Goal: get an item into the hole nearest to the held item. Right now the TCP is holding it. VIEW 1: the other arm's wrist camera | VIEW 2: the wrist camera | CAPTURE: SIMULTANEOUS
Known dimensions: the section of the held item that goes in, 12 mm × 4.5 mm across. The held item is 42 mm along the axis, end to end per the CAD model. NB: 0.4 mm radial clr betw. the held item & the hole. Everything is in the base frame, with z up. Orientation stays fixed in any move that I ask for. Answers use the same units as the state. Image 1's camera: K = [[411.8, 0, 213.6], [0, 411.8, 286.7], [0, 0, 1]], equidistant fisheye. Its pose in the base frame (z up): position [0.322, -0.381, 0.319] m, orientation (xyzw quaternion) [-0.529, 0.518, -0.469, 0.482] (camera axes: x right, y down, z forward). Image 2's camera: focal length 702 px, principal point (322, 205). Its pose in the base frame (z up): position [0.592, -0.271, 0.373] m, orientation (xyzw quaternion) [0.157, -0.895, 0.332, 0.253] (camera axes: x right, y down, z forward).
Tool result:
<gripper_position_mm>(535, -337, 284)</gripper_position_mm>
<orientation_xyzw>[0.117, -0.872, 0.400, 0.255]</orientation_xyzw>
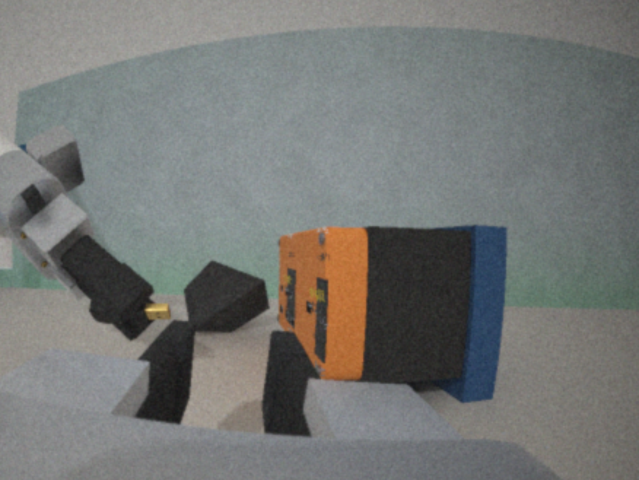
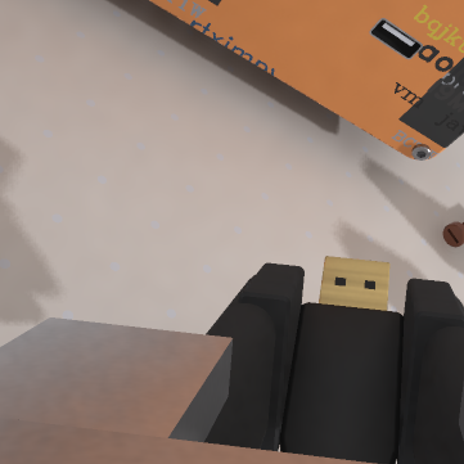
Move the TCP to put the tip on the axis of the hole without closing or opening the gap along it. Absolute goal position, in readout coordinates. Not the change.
(532, -337, 287)
